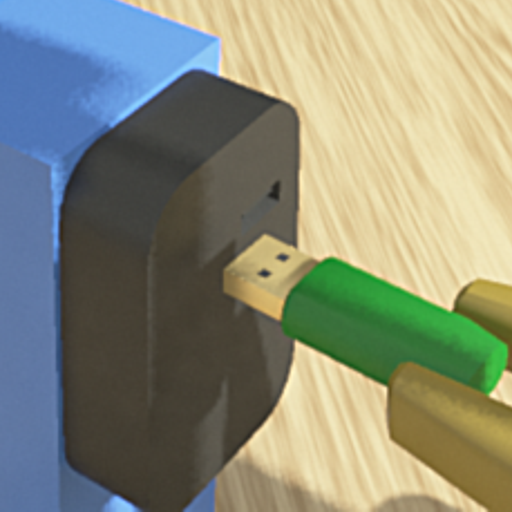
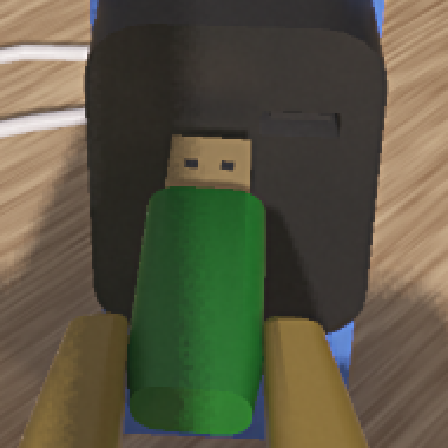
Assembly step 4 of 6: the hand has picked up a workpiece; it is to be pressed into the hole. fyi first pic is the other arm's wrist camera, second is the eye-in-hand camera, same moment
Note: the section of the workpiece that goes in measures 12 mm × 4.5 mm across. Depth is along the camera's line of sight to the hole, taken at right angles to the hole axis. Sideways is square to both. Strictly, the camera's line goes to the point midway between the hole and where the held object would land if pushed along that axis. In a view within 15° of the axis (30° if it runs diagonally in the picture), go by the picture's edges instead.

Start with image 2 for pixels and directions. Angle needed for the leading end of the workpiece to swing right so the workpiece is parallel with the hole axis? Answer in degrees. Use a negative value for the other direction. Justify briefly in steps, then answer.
Leading end at [211, 148]
30 mm back along its center line: [197, 320]
If it were straight, that would be at [205, 320]
The difference has a component of 7.6 px left
At about 7.93 px/mm, that's 7.6 / 7.93 = 1.0 mm
Its back end leans asin(1.0 / 30) = 2° that way, so its leading end points right
Final answer: -2
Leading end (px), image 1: [243, 262]
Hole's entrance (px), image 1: [261, 207]
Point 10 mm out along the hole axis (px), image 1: [313, 230]
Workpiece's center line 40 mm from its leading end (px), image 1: [471, 375]
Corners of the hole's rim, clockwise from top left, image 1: [241, 212], [280, 178], [279, 201], [241, 236]
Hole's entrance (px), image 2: [300, 124]
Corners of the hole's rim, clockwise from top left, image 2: [261, 111], [341, 113], [339, 137], [260, 135]
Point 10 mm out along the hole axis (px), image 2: [303, 172]
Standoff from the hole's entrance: 5.1 mm
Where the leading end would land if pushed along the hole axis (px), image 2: [212, 124]
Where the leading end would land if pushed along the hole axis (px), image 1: [217, 250]
